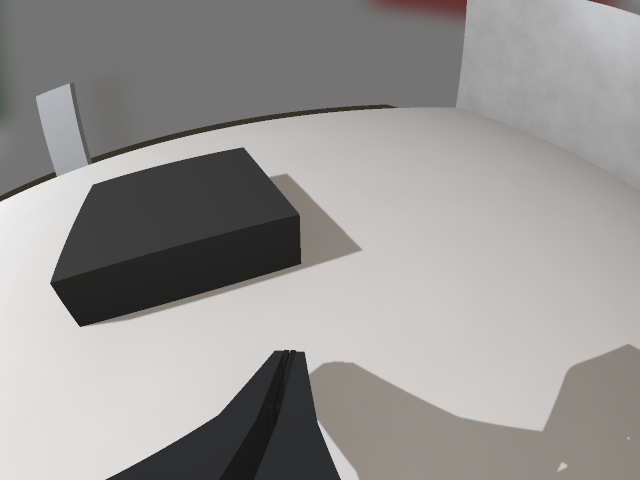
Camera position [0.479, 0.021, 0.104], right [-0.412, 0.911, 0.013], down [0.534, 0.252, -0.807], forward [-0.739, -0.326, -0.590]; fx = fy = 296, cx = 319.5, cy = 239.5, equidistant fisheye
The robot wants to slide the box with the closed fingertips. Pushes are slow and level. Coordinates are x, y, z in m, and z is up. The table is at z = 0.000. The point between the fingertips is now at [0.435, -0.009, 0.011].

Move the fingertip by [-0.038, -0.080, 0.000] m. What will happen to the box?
It slides along with almost no turn.

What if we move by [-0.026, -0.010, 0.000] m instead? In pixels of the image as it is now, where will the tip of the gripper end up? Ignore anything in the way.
[299, 307]

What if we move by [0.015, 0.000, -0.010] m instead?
[271, 411]
